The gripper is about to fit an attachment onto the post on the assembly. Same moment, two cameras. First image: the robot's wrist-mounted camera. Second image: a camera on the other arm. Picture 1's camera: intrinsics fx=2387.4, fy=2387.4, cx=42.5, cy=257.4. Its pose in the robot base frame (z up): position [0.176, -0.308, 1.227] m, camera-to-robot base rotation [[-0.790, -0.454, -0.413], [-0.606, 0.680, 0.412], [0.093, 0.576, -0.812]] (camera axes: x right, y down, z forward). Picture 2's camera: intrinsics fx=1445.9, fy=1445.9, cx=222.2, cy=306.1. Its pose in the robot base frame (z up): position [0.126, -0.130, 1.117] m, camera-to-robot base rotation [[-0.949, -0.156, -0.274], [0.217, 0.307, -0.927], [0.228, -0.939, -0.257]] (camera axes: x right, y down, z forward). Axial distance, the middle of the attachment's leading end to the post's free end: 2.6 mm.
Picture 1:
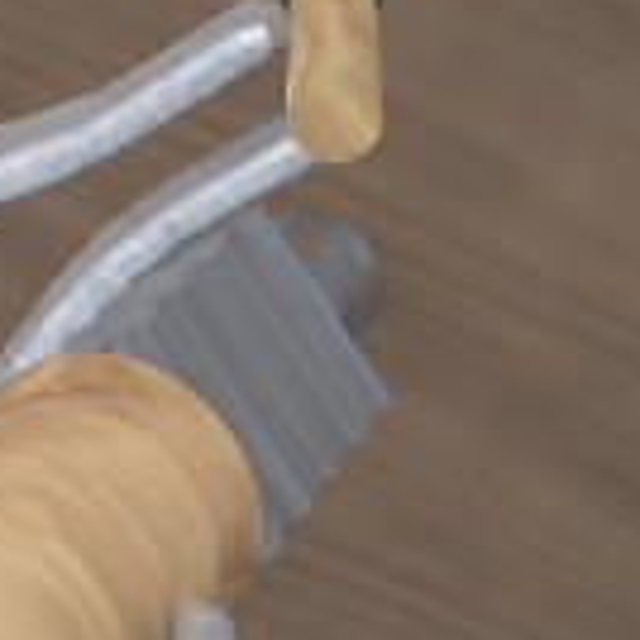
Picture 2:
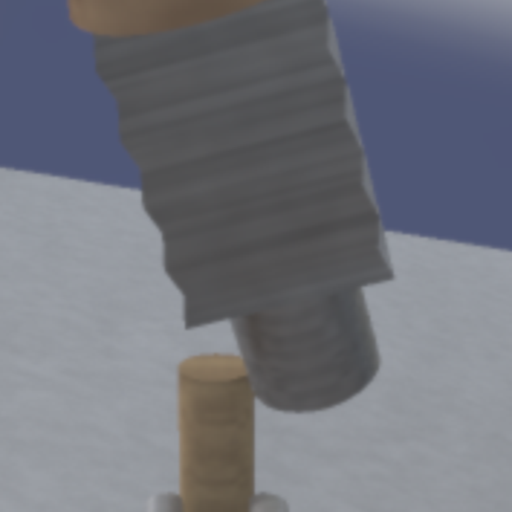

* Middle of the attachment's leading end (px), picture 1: [312, 281]
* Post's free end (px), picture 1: [334, 119]
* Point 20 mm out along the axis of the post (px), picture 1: [336, 235]
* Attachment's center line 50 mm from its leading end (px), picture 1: [28, 589]
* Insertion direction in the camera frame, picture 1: [0.10, -0.45, 0.89]
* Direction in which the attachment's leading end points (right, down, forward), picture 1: [0.43, -0.36, 0.83]
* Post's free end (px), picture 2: [215, 366]
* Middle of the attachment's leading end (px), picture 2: [316, 373]
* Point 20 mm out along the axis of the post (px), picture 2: [213, 158]
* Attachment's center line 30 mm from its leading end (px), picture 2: [226, 66]
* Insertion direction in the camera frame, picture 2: [0.01, 0.95, 0.32]
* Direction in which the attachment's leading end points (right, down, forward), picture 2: [0.27, 0.82, 0.51]
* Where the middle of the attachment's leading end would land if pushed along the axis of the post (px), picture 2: [315, 401]
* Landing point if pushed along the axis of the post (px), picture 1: [312, 265]
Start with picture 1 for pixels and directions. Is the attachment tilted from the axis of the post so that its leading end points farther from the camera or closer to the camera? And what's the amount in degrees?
Farther, 4°
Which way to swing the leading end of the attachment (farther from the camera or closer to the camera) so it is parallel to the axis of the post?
Closer
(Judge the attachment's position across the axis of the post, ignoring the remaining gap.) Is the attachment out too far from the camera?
Yes
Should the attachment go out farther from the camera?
No
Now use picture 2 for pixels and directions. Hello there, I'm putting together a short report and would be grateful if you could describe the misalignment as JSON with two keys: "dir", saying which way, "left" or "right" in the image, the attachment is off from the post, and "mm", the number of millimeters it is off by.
{"dir": "right", "mm": 9}
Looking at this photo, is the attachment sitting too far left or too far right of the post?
It's sitting too far right.
